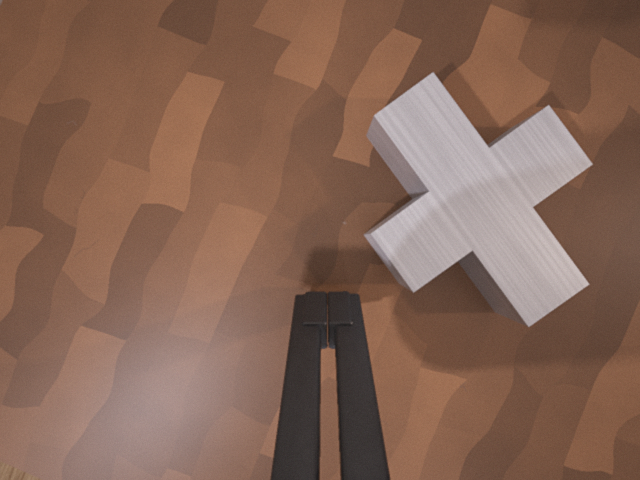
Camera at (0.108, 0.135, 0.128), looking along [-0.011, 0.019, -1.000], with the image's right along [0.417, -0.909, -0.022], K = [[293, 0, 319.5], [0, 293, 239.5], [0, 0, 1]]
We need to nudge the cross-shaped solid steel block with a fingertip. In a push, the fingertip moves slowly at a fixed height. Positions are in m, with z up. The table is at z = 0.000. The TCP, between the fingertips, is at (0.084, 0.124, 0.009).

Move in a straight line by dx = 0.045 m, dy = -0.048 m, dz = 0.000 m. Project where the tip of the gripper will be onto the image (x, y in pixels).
(482, 253)

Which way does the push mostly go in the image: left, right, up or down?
right

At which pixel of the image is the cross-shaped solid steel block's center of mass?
(466, 202)

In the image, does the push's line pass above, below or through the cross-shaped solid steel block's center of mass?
Below it

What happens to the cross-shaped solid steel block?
It slides, and turns counterclockwise by about 40° (seen from above).
